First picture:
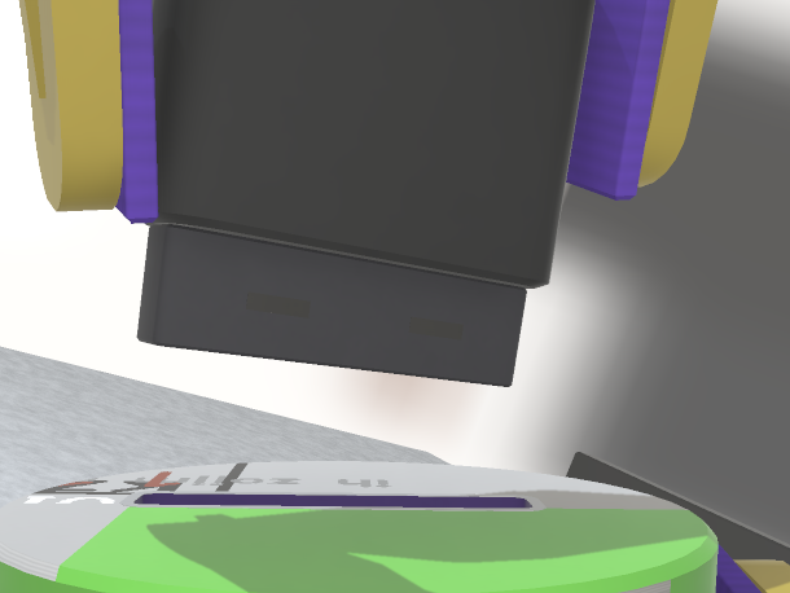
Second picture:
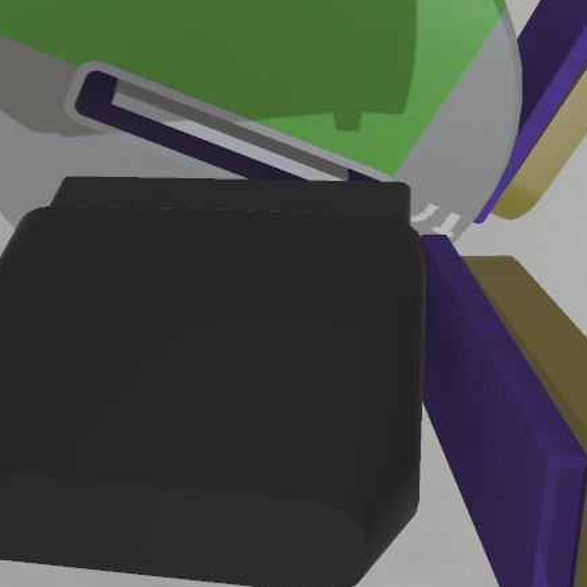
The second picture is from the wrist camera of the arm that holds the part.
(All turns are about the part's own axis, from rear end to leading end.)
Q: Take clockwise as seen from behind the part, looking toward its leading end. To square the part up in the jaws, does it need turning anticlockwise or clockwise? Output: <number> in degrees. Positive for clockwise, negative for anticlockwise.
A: 5.8

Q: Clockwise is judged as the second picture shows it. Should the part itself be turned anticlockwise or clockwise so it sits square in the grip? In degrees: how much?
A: Clockwise, 5.8°
